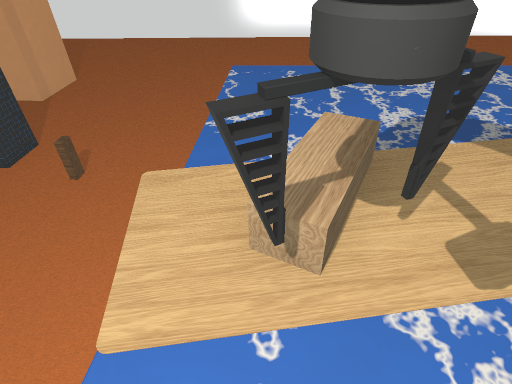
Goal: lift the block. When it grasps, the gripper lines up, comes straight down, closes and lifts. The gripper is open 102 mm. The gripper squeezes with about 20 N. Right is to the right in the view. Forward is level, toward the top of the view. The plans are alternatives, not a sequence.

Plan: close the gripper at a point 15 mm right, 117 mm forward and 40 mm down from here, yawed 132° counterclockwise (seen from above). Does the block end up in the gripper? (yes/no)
yes

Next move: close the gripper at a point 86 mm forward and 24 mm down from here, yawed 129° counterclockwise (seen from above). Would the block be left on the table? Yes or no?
No

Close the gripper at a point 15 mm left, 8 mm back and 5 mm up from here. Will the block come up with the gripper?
No.
